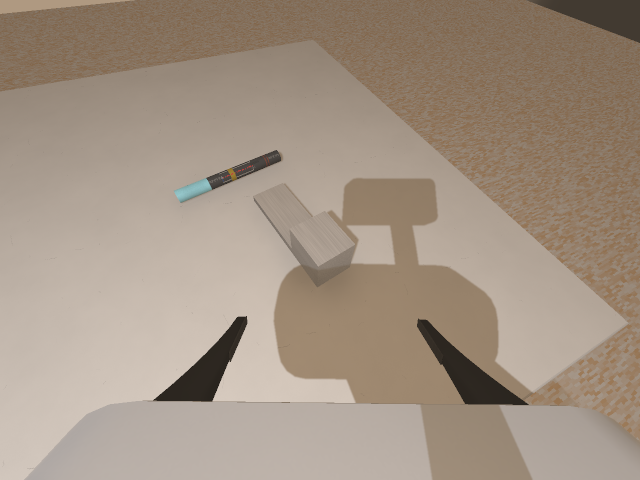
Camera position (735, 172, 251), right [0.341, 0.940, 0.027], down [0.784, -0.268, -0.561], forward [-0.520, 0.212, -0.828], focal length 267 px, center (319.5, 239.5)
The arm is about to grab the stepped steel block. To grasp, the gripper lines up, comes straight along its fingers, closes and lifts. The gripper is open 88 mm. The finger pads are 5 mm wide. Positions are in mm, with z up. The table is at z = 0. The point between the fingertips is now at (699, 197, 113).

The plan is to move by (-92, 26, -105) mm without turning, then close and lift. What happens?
It swings in the fingers, since they grip too far from its center of mass.

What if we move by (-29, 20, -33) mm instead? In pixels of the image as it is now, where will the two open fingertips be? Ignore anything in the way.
(277, 286) and (404, 288)

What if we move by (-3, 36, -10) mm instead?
(311, 299) and (461, 301)

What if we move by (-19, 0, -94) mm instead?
(265, 333) and (369, 335)

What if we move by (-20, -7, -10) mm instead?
(232, 296) and (383, 299)
